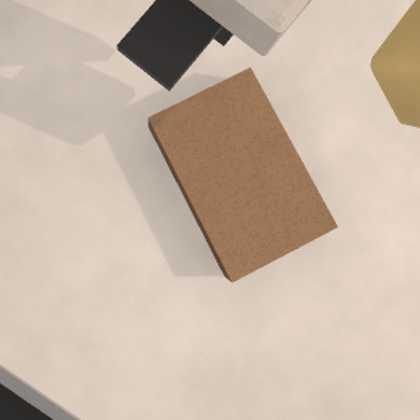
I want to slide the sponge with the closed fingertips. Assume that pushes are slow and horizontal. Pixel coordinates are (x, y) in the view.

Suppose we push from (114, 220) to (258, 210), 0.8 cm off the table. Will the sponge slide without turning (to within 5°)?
No
